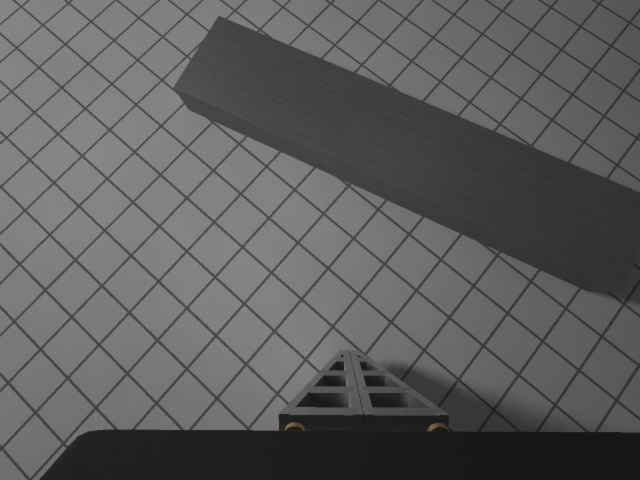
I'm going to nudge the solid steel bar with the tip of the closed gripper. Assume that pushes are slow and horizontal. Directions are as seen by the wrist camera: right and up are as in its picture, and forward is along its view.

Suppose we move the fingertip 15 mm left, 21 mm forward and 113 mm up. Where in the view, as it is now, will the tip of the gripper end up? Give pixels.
(312, 103)

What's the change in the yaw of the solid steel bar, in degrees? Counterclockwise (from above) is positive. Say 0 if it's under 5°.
-16
